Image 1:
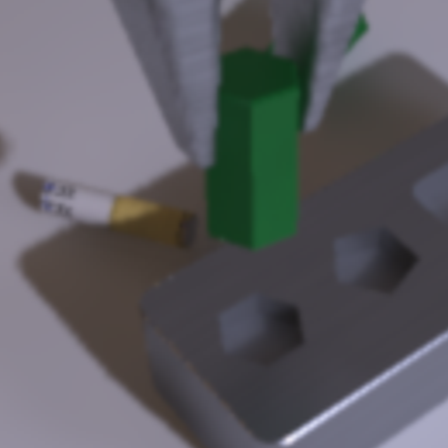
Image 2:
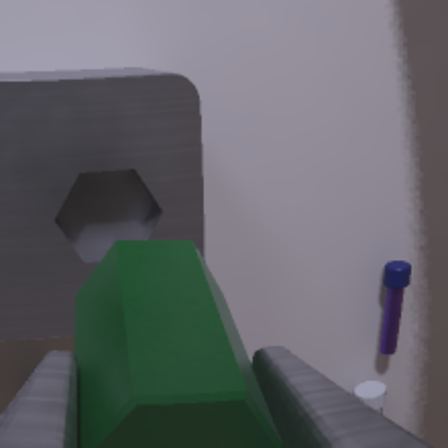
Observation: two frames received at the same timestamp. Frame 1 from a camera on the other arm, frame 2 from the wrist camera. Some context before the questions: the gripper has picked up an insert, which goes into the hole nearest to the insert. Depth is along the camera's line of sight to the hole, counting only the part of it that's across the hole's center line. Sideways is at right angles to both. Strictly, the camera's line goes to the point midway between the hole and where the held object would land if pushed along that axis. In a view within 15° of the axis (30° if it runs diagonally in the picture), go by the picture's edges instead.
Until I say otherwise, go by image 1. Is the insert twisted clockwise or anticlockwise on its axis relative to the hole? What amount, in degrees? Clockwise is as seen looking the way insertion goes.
4° clockwise
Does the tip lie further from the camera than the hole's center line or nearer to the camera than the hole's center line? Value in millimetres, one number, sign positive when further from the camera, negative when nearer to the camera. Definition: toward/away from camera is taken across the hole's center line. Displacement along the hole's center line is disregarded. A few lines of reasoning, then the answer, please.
Image 1: tip at [251, 221], hole at [261, 329]
Image 2: tip at [150, 292], hole at [109, 216]
Let g be the gap along the axis, d the offset away from image 1's camera, and s the offset to the right in image 1
s ≈ -1.4 mm
In image 1 it looks 23.2 mm out along the axis: 0.6 g + 0.8 d = 23.2
In image 2 it looks -0.7 mm across the axis (right is positive): -0.88 d - 0.47 s = -0.7
Solving: g = 36.6 mm, d = 1.5 mm
Final answer: 1.5
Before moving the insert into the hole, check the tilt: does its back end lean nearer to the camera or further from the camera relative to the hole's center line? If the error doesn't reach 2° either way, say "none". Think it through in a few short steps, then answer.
Tip at [251, 221]
30 mm back along its center line: [248, 97]
If it were straight, that would be at [247, 116]
The difference has a component of 21.3 px further from the camera
At about 3.6 px/mm, that's 21.3 / 3.6 = 5.9 mm
Its back end leans asin(5.9 / 30) = 11° that way, so its tip points nearer to the camera
Final answer: Further
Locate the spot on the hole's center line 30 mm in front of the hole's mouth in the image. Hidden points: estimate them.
[258, 246]
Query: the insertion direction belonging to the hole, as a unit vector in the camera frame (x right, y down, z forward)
[-0.04, 0.52, 0.85]
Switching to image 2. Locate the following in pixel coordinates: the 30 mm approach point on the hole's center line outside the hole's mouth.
[139, 266]
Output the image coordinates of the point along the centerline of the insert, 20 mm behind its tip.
[165, 374]
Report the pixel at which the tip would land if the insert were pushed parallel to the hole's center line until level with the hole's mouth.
[110, 226]
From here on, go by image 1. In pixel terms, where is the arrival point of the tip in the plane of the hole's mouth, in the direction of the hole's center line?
[255, 323]
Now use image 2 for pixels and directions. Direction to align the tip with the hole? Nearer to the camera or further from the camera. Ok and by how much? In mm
2.0 mm nearer
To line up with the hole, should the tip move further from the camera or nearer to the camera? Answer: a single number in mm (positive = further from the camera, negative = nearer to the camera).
-2.0
